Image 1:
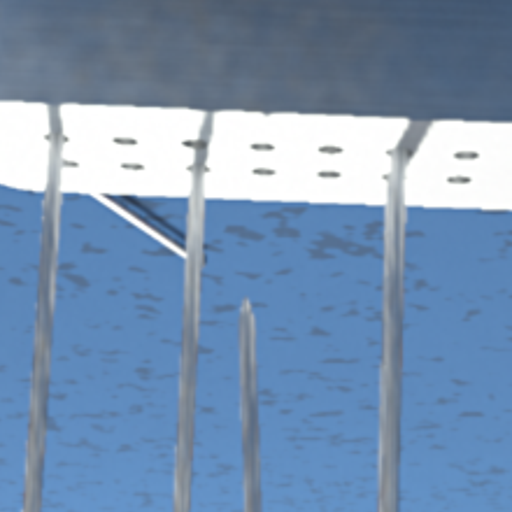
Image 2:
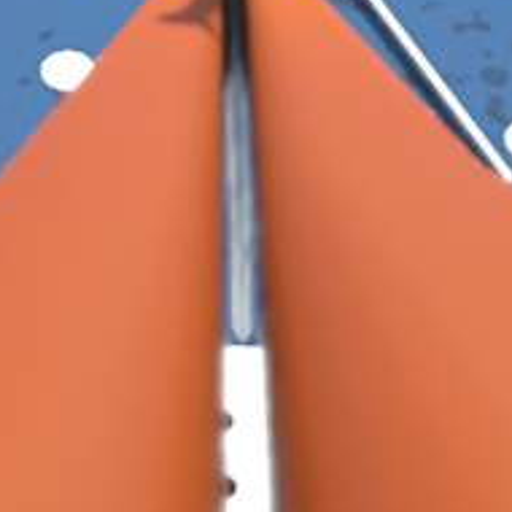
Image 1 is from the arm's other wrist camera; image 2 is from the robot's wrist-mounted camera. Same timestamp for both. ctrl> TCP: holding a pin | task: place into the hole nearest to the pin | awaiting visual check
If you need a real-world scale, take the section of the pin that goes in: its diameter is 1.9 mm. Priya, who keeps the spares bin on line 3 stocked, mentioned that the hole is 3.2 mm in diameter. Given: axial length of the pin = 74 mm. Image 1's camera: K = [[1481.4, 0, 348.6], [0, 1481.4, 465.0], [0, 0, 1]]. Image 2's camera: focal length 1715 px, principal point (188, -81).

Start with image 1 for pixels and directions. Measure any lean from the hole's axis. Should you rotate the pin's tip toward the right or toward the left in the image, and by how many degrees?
Toward the right, 4.2°
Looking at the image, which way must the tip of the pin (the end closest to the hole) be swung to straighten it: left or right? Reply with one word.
right
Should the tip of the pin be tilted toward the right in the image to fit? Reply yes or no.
yes
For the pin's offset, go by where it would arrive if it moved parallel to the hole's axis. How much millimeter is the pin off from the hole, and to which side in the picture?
1 mm to the left
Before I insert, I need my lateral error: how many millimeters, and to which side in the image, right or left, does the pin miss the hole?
1 mm, left
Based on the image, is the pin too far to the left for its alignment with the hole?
Yes
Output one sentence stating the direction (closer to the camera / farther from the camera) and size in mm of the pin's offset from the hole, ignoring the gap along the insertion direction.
The pin is 2 mm closer to the camera.
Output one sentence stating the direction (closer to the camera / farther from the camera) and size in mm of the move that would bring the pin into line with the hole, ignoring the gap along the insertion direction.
Move it 2 mm farther from the camera.
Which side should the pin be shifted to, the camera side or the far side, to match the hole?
The far side, 2 mm.
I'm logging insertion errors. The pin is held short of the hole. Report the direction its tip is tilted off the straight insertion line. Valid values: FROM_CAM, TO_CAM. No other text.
FROM_CAM
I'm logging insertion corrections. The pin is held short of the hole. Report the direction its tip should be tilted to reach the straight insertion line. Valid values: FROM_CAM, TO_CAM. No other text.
TO_CAM
